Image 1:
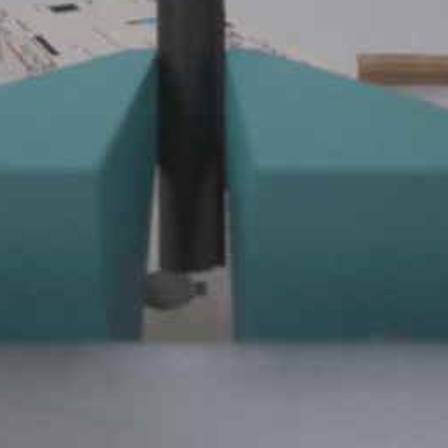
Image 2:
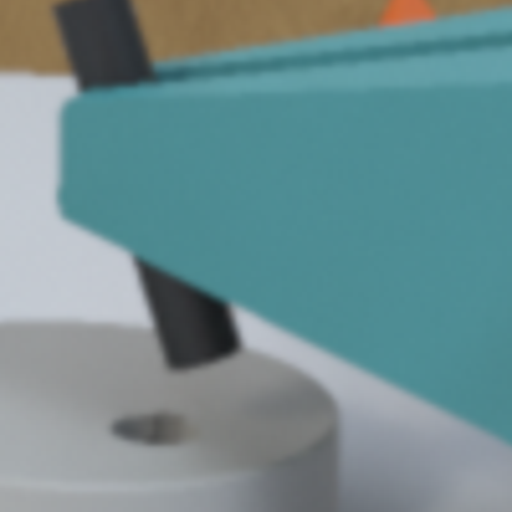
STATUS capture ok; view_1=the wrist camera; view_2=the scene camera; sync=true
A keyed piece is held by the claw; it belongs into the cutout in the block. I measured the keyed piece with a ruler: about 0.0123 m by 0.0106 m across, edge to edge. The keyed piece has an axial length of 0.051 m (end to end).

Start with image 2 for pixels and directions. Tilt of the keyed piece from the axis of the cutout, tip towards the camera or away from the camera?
towards

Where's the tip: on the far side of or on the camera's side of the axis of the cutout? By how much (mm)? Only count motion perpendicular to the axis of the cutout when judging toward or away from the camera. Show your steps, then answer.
Image 2: tip at [205, 358], cutout at [155, 430]
Image 1: tip at [187, 265], cutout at [166, 289]
Let g be the gap along the axis, d the offset away from image 2's camera, and s the offset to the right in image 2
s ≈ 6.3 mm
In image 2 it looks 9.7 mm out along the axis: 0.95 g + 0.31 d = 9.7
In image 1 it looks 4.0 mm across the axis (right is positive): 0.97 d + 0.25 s = 4.0
Solving: g = 9.4 mm, d = 2.5 mm
So: far side, 2.5 mm

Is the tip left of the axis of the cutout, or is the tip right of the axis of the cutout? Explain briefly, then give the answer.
Tip at [205, 358], cutout at [155, 430]
Gap along the axis ≈ 9.4 mm
Pushed straight in, it lands at [203, 426]
Its miss has a component of 48.0 px right
Scale that way ≈ 7.59 px/mm
Offset = 48.0 / 7.59 = 6.3 mm
So: right
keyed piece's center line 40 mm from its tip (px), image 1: [186, 41]
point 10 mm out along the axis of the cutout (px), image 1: [164, 245]
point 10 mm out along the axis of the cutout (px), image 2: [157, 356]
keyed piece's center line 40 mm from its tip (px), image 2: [112, 70]
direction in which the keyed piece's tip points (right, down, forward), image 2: [0.31, 0.95, 0.00]
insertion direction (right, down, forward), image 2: [-0.03, 0.99, 0.14]
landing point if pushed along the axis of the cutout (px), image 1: [188, 307]
